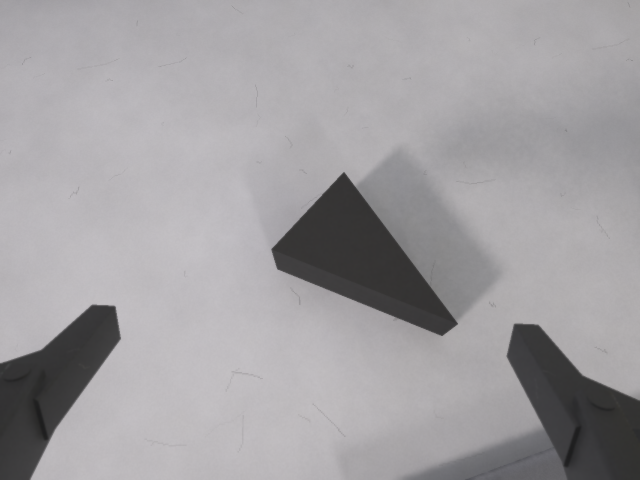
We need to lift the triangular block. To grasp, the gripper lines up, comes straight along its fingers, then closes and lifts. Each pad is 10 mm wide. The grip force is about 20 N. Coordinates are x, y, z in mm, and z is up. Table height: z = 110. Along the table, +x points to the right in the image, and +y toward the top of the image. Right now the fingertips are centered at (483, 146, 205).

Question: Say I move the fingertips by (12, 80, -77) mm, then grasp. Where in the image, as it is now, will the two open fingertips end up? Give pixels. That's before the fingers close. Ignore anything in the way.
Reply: (239, 184) and (447, 192)

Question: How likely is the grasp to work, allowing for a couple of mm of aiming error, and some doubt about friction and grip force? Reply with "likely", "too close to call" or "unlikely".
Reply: unlikely

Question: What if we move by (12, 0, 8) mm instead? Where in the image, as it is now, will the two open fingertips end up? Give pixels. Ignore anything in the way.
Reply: (157, 315) and (576, 334)

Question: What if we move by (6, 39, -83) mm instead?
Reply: (222, 271) and (439, 281)
